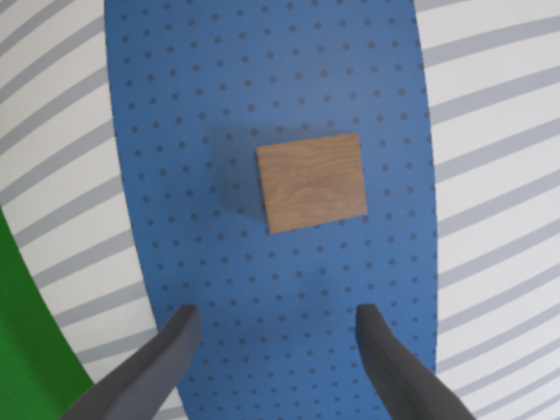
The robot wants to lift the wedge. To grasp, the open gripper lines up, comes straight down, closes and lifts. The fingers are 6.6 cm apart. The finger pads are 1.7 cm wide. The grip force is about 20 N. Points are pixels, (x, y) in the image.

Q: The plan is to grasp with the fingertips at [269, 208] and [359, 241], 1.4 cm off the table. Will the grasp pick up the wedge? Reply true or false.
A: false
